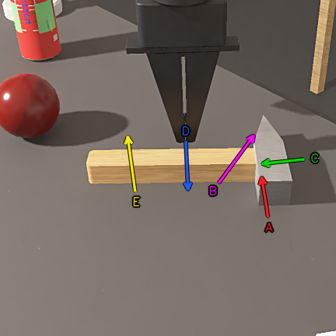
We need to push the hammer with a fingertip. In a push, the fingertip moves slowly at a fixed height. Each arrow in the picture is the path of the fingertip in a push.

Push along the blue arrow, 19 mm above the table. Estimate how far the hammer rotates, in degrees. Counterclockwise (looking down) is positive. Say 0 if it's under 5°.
41
